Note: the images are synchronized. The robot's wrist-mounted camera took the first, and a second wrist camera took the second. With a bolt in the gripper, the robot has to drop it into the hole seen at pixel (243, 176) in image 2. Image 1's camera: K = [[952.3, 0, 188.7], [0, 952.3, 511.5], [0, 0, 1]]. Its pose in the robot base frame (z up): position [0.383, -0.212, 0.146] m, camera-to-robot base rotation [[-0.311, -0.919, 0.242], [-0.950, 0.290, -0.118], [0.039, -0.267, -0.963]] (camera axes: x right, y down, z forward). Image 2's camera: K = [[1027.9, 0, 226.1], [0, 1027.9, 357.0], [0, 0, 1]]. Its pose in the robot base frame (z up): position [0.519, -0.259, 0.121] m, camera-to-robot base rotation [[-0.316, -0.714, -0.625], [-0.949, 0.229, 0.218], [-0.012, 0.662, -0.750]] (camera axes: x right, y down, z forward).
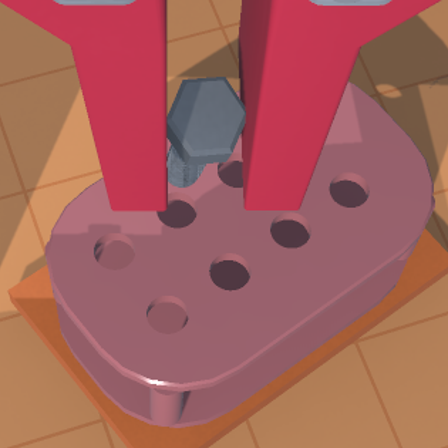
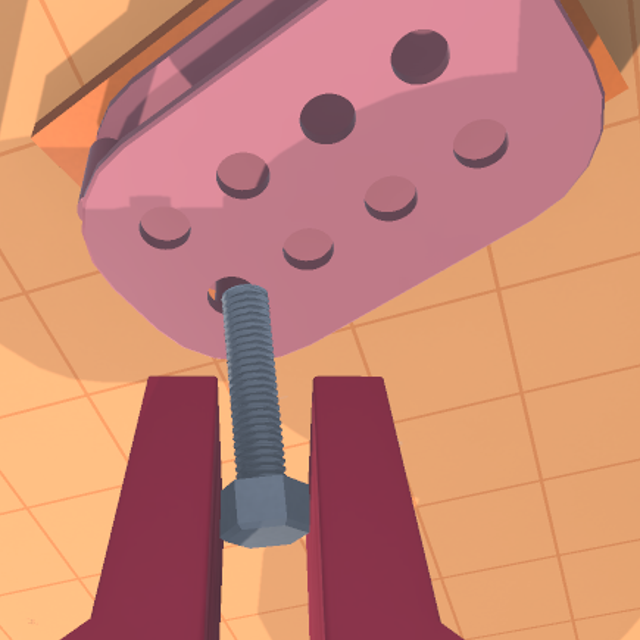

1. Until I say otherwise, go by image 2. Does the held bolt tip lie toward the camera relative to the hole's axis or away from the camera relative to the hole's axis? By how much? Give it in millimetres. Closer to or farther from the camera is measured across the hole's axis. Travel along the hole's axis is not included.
4.4 mm away
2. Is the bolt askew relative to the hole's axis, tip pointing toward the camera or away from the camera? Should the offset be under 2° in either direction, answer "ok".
toward
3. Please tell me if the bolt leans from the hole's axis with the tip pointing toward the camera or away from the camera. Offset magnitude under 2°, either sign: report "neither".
toward
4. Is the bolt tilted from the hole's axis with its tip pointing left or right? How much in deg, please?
4.5° left
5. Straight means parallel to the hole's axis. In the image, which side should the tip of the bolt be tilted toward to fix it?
Right
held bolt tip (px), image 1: (181, 169)
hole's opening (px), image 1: (176, 210)
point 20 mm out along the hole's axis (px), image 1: (181, 121)
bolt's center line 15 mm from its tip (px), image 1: (195, 141)
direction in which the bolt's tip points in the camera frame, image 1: [-0.12, -0.14, 0.98]
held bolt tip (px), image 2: (244, 294)
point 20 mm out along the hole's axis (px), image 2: (243, 283)
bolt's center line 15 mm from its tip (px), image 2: (257, 429)
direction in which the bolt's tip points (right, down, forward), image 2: [-0.07, -0.90, 0.43]
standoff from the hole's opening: 16.2 mm
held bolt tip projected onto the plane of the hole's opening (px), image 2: (244, 208)
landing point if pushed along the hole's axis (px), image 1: (178, 236)
